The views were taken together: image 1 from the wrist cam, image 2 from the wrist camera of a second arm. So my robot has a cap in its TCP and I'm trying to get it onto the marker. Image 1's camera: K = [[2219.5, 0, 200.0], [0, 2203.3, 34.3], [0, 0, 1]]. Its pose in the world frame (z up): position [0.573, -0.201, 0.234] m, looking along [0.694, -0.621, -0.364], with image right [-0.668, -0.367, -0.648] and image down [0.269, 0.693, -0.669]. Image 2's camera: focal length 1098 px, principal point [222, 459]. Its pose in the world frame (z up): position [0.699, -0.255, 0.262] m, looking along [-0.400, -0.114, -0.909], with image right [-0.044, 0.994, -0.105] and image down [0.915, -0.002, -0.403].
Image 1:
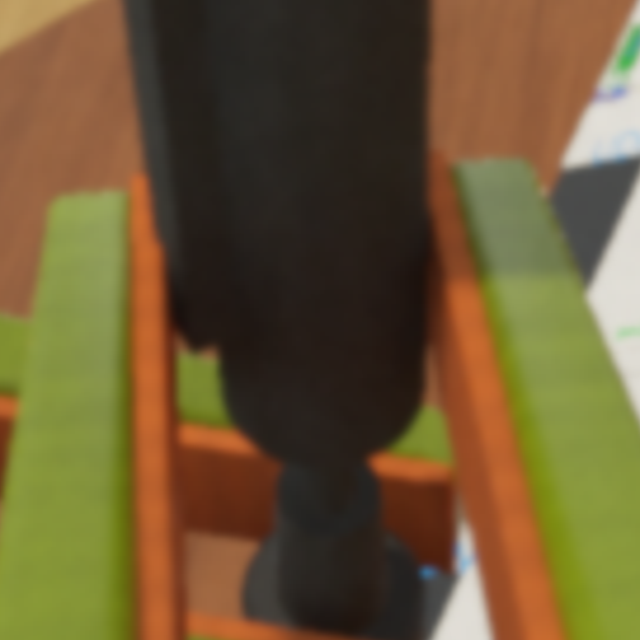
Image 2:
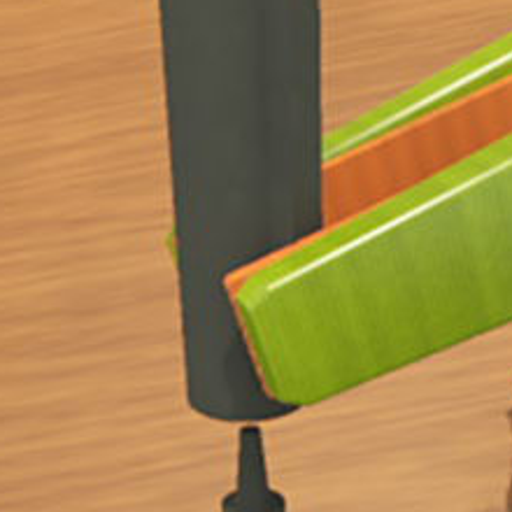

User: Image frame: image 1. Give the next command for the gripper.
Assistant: It's lined up and straight, so slide it straight on.
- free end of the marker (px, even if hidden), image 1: [324, 416]
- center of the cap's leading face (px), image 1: [323, 384]
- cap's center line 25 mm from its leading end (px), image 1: [307, 67]
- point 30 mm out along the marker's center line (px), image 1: [306, 37]
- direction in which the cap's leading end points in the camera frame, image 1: [0.07, 0.69, 0.72]
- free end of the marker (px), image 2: [250, 429]
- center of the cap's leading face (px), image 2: [248, 398]
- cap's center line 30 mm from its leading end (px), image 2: [232, 39]
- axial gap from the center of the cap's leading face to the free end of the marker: 3.0 mm
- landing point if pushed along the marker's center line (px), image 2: [250, 429]
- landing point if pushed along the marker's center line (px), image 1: [324, 416]
